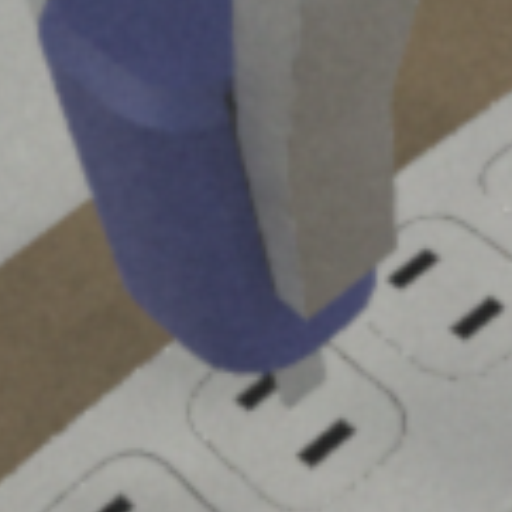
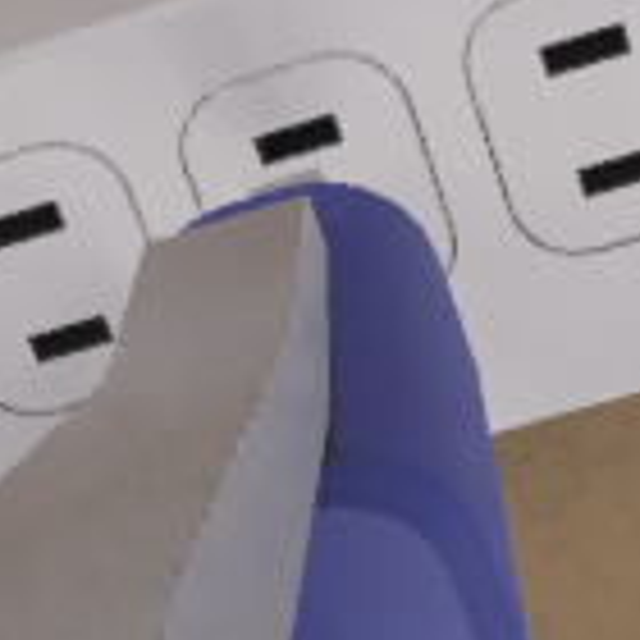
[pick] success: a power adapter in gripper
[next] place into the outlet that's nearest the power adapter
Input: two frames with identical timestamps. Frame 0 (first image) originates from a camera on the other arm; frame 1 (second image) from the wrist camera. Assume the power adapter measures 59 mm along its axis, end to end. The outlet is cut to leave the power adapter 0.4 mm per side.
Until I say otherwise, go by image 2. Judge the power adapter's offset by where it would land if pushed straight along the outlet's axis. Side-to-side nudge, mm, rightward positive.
1.0 mm
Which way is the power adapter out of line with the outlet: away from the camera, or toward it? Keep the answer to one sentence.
It is out of line toward the camera.
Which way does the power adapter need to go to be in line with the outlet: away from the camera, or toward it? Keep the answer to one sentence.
It needs to go away from the camera.
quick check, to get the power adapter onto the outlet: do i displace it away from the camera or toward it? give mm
away from the camera, 0.8 mm
